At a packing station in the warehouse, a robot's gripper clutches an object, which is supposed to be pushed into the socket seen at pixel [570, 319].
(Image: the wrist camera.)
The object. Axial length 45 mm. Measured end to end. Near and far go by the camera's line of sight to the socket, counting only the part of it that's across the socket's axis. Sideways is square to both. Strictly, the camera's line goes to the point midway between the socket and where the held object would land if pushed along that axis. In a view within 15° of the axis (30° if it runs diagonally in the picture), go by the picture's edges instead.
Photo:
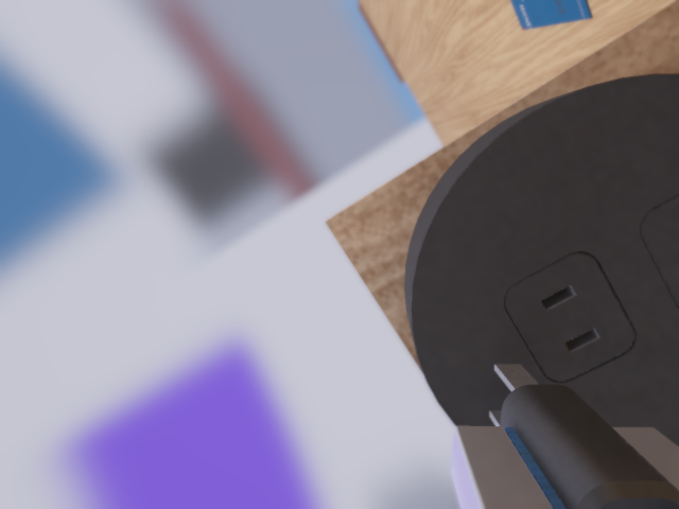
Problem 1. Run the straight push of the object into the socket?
No. Swing the object's tail end 4° left and 4° to the near side, pivoting on its leading end. Roll it 33° counterclockwise, as seen from its tail end. Shift the object 23.0 mm right and 3.7 mm to the near side. Then slide it straight in.

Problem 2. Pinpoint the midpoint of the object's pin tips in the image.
(503, 389)

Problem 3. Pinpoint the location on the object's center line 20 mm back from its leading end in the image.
(543, 441)

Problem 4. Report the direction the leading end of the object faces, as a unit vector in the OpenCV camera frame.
[-0.03, -0.22, 0.98]

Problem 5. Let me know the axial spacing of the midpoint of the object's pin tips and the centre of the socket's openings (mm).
2.3

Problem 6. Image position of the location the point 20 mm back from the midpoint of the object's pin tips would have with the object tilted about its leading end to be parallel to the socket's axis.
(534, 441)

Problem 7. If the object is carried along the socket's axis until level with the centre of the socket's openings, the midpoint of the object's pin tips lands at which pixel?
(501, 384)
